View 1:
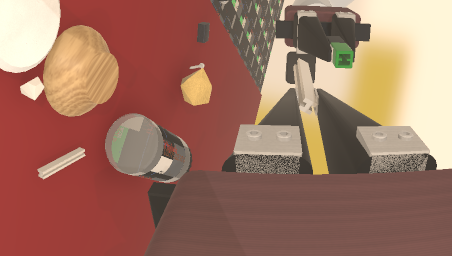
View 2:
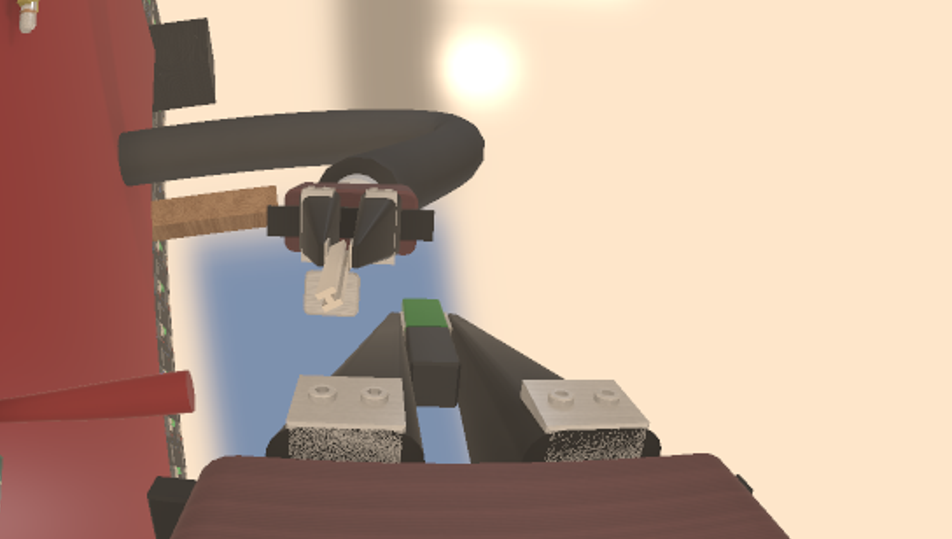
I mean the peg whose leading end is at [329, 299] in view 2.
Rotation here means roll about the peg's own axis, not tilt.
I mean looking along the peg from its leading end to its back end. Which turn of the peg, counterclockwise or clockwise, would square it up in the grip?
Clockwise

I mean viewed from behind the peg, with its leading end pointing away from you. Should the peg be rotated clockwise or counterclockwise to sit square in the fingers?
Counterclockwise

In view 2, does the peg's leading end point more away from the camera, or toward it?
Toward

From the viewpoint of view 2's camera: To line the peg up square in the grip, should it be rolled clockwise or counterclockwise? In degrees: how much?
Clockwise, 28°
